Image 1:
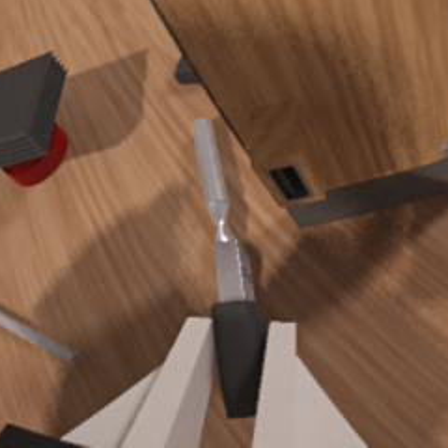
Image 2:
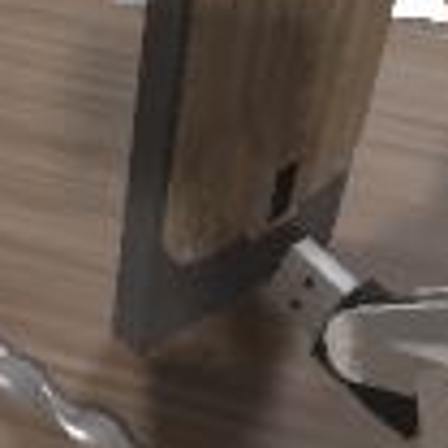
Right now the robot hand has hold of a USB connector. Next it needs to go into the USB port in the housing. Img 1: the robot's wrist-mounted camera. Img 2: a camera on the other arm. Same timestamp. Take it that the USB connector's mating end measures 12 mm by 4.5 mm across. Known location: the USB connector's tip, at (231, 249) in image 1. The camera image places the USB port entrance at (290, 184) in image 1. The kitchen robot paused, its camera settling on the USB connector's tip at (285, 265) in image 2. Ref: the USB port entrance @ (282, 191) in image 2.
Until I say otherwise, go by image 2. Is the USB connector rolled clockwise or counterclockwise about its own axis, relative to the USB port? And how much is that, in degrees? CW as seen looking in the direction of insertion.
Clockwise, 11 degrees
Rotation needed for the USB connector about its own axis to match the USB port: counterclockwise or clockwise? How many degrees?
Counterclockwise, 11 degrees
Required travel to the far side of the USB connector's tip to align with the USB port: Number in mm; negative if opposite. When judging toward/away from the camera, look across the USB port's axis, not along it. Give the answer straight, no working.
8.3
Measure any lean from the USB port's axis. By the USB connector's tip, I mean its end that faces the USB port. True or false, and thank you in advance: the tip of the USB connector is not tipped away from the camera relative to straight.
True
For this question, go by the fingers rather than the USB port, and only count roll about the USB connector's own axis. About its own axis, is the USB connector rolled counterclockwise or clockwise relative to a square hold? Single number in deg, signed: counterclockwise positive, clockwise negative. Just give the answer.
4
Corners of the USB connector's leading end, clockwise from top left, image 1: (213, 241), (237, 238), (249, 256), (227, 258)
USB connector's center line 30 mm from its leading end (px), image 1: (253, 402)
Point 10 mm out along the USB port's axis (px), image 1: (293, 227)
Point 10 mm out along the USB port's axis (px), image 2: (325, 225)
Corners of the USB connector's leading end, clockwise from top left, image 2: (290, 245), (308, 235), (279, 284), (262, 294)
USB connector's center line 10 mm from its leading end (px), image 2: (330, 307)
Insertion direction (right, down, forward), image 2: [-0.57, -0.59, 0.57]
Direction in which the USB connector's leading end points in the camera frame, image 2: [-0.61, -0.66, 0.44]
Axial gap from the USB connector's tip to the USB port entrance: 12.8 mm
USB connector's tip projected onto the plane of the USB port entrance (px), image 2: (230, 220)
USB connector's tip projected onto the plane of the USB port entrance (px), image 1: (232, 193)
